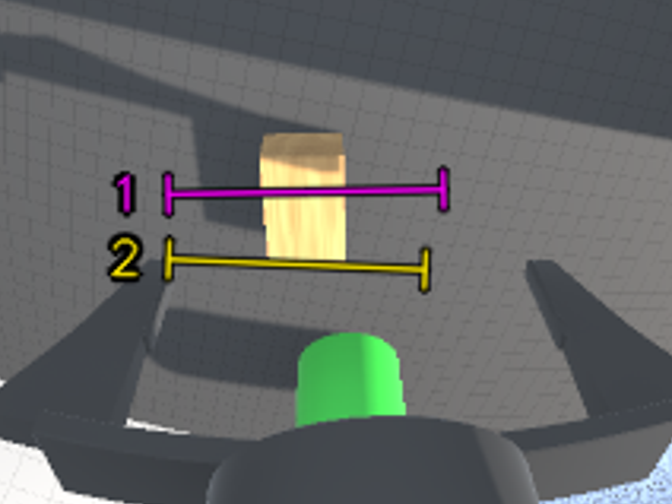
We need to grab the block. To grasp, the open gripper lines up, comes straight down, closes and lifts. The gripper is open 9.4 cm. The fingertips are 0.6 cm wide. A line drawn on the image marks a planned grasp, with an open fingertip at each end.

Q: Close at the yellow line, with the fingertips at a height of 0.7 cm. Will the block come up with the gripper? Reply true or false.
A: false
